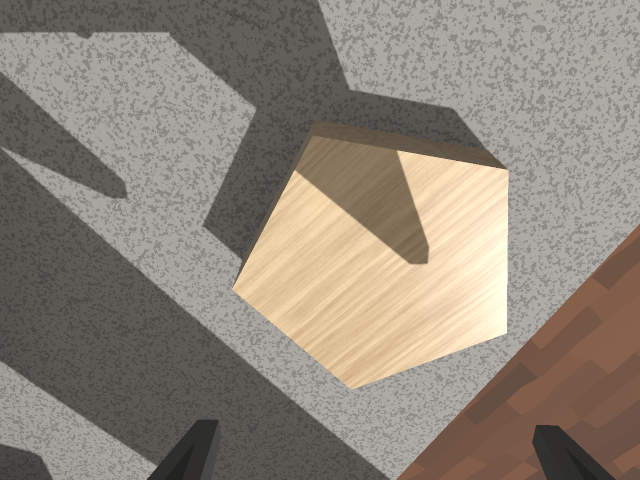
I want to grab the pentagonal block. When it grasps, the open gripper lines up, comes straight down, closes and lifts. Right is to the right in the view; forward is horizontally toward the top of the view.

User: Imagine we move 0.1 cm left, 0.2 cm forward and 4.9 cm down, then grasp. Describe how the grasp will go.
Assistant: A finger hits the pentagonal block on the way in.

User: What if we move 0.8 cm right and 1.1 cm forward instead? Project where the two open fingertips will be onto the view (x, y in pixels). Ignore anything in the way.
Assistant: (254, 391) and (582, 396)

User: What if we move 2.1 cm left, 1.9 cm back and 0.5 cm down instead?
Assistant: (145, 470) and (426, 476)
